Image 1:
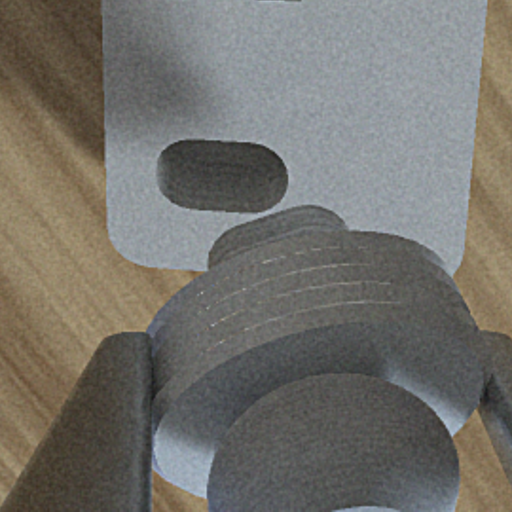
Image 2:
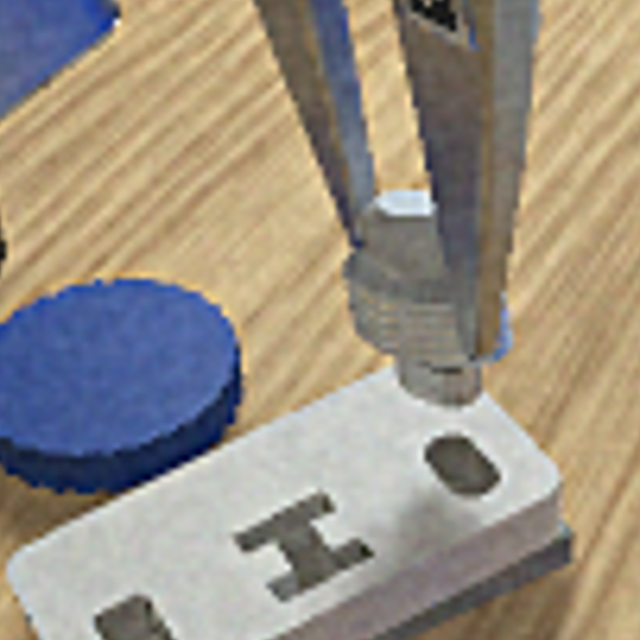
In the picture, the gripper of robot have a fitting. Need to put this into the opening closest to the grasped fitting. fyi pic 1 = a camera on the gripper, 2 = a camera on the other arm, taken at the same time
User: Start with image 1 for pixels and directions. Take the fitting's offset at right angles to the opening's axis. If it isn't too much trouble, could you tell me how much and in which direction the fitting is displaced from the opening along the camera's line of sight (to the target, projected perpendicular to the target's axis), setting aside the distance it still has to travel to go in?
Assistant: 1 mm away from the camera
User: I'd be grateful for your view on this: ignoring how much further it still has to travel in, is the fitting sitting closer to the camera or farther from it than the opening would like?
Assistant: farther
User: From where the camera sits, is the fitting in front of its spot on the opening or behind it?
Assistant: behind
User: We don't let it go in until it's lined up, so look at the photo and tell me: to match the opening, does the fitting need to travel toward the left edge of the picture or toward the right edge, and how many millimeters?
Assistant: Toward the left edge, 8 mm
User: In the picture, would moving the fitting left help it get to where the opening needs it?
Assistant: Yes
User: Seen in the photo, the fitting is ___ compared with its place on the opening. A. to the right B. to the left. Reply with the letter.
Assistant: A
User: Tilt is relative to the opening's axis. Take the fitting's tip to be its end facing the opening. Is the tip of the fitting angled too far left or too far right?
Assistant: Too far left
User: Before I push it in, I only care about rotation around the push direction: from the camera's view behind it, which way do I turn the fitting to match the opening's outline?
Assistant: Clockwise
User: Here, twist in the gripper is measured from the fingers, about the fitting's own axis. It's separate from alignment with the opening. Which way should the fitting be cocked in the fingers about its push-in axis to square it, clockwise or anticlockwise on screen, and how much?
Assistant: clockwise, 20°
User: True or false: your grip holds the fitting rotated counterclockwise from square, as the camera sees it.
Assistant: True
